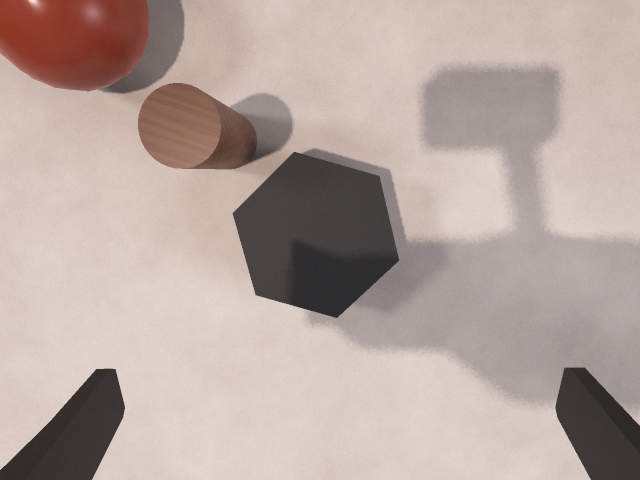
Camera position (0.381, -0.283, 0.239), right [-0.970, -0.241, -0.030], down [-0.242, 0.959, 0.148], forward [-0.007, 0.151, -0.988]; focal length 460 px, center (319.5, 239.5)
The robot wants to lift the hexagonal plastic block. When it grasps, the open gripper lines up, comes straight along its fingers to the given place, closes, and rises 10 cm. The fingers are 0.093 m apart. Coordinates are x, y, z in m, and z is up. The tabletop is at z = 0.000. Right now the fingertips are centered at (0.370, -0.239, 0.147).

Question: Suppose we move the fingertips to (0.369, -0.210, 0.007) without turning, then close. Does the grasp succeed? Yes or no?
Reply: No
